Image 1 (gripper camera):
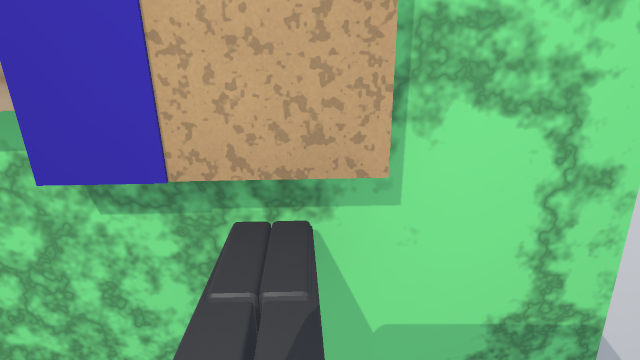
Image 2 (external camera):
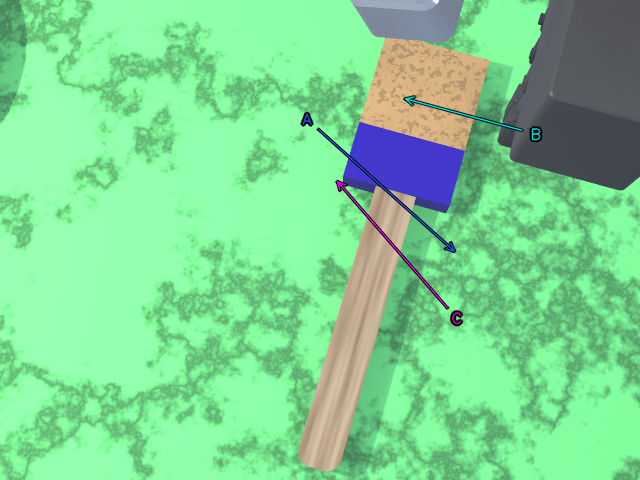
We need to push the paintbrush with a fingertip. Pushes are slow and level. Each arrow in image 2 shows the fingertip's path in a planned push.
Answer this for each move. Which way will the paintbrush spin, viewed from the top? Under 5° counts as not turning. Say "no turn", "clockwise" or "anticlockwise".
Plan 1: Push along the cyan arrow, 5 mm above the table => anticlockwise
